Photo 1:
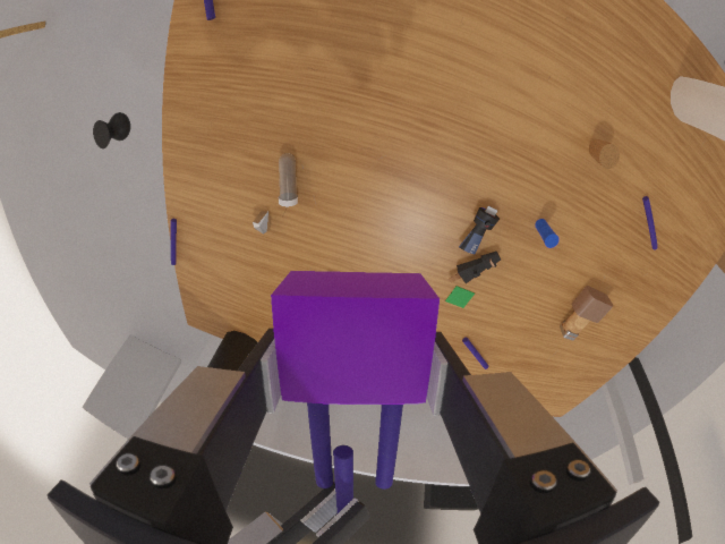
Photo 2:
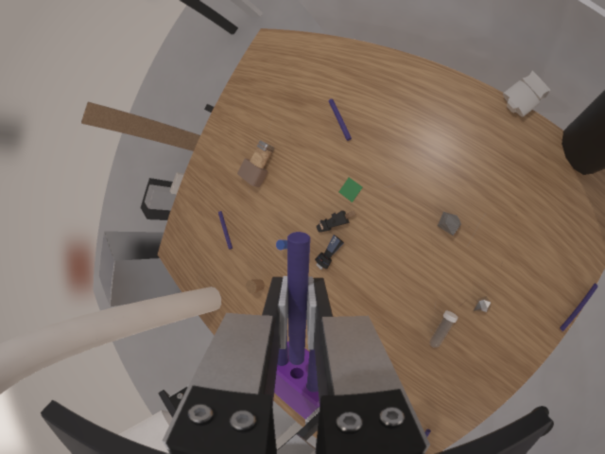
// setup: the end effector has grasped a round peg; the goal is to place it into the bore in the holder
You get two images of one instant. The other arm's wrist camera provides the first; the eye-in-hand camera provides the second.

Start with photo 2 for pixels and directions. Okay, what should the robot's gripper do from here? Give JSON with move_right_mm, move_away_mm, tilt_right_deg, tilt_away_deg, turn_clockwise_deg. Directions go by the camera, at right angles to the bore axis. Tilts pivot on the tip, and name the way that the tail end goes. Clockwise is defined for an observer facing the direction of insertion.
{"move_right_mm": 0.3, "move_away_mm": 7.3, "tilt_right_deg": 0, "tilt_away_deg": 0, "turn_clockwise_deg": 0}
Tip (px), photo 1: (343, 451)
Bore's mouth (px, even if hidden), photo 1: (355, 392)
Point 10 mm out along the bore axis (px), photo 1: (355, 411)
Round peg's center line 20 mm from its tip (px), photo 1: (344, 477)
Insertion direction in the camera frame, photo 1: [0.03, -0.97, -0.24]
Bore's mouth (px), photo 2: (297, 373)
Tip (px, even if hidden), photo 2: (296, 359)
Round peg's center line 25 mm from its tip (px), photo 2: (297, 333)
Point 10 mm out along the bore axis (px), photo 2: (297, 365)
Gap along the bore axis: 30 mm
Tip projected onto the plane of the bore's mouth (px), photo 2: (296, 382)
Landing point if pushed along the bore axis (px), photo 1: (342, 400)
